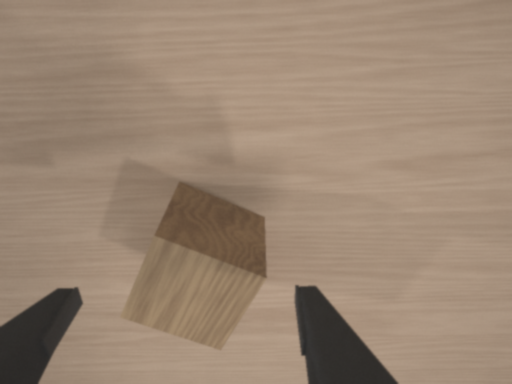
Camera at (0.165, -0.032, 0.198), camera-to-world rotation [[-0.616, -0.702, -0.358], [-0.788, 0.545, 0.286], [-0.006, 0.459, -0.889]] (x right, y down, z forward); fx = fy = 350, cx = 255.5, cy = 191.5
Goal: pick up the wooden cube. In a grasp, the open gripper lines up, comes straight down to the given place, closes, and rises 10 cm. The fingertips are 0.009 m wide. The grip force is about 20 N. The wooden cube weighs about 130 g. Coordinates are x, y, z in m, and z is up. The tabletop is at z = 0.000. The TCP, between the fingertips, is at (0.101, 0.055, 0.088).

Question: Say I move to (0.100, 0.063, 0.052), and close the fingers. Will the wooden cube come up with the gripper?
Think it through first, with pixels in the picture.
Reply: Open fingertips: (104, 252) and (277, 250)
Their height above the table: 0.052 m
Way in: clear.
The fingers overlap it by 0.008 m from their tips.
They meet a corner or a slope.
That's too steep for friction to hold.
Answer: No.

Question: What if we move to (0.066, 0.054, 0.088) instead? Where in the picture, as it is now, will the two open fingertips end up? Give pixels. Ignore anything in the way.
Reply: (143, 339) and (340, 337)

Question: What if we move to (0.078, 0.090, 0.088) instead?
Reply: (71, 358) and (261, 357)

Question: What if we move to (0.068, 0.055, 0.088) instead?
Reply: (138, 338) and (336, 336)

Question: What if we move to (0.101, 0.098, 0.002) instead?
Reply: (97, 231) and (230, 230)

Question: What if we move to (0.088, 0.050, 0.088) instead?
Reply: (113, 306) and (322, 305)

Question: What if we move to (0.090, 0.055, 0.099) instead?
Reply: (91, 330) and (313, 328)
